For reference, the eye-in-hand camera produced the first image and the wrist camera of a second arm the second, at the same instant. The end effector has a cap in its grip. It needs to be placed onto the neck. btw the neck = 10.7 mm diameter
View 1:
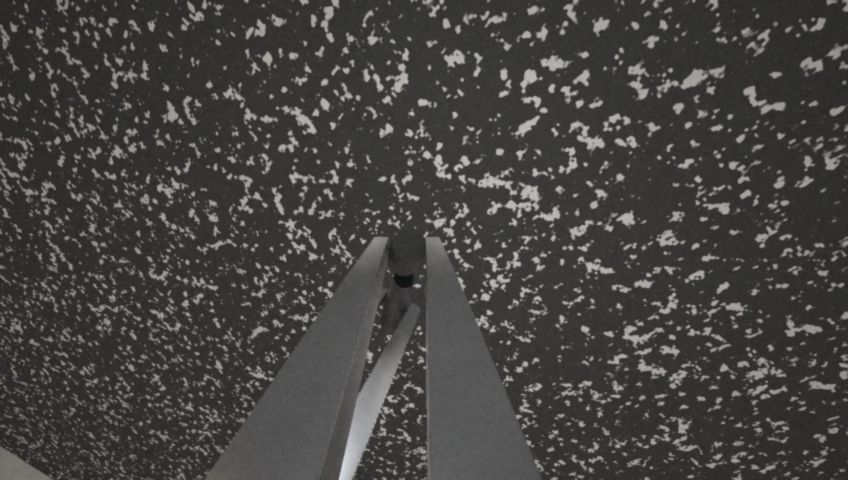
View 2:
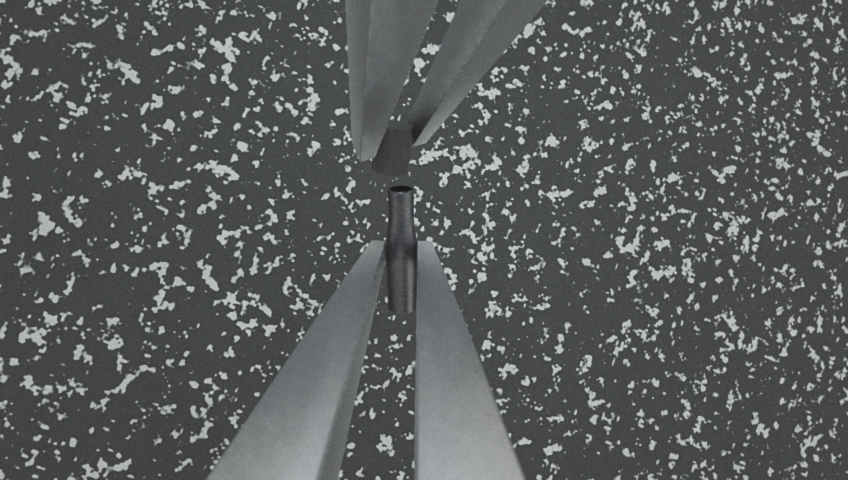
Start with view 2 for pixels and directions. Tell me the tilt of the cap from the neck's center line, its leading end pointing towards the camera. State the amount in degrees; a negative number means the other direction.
-5

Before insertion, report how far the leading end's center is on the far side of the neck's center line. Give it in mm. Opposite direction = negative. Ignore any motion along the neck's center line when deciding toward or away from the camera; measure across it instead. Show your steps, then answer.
View 2: leading end at [390, 169], neck at [400, 188]
View 1: leading end at [402, 261], neck at [404, 278]
Let g be the gap along the axis, d the offset away from view 2's camera, and s the offset to the right in view 2
s ≈ -4.0 mm
In view 2 it looks 7.7 mm out along the axis: 0.96 g + 0.29 d = 7.7
In view 1 it looks 7.5 mm out along the axis: 0.47 g + 0.87 d - 0.14 s = 7.5
Solving: g = 6.7 mm, d = 4.4 mm
Final answer: 4.4

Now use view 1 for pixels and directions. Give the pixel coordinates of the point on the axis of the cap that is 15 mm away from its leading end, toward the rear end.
[408, 247]

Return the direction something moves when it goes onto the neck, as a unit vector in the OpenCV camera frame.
[-0.18, 0.53, 0.83]

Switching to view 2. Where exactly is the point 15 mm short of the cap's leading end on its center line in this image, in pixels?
[393, 131]

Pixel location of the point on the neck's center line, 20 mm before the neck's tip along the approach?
[400, 137]

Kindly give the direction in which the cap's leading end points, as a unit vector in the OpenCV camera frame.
[-0.12, 0.85, 0.51]

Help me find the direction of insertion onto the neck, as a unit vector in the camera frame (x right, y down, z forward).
[-0.01, 0.90, 0.44]

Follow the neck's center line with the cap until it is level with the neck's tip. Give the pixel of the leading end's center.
[390, 185]

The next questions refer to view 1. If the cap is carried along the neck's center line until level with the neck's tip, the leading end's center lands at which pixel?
[400, 268]

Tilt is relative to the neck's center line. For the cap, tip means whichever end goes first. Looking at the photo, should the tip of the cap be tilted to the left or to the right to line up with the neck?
To the right.

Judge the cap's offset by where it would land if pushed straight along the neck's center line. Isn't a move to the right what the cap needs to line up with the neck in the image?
Yes
